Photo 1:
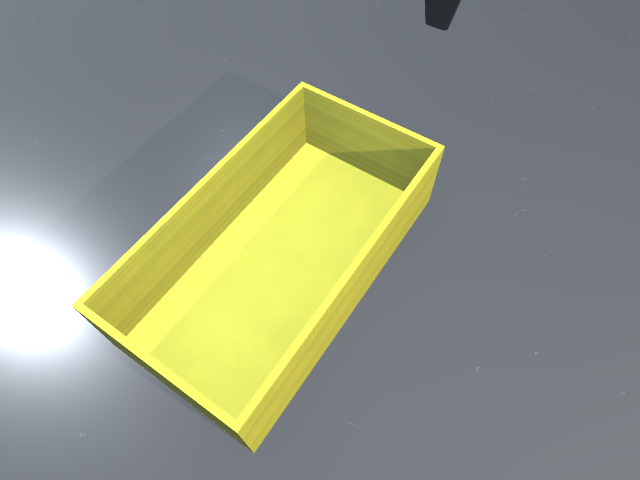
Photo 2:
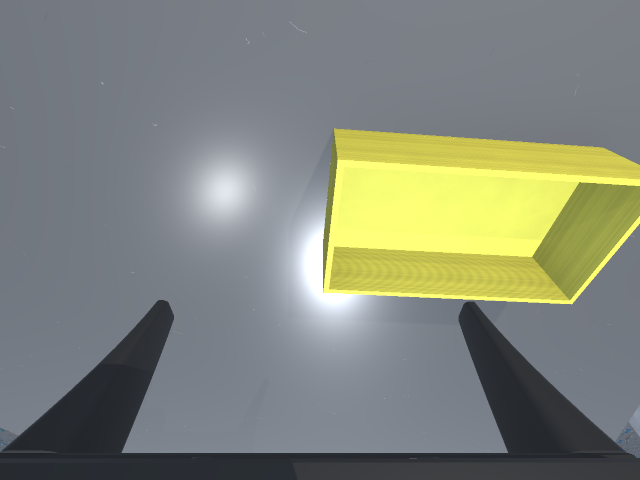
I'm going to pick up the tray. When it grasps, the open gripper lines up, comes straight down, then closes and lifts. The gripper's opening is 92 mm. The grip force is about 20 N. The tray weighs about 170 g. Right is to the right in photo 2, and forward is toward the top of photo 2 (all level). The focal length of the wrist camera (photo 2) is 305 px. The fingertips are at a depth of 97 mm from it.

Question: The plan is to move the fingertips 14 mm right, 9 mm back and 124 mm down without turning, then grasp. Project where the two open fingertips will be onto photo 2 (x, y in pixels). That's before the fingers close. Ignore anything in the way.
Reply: (269, 170) and (407, 172)

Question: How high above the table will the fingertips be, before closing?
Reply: 30 mm

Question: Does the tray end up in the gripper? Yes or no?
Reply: Yes

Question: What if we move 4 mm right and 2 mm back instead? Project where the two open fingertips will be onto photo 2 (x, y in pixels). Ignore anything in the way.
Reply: (184, 312) and (470, 313)

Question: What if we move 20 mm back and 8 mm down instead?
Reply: (194, 329) and (438, 330)
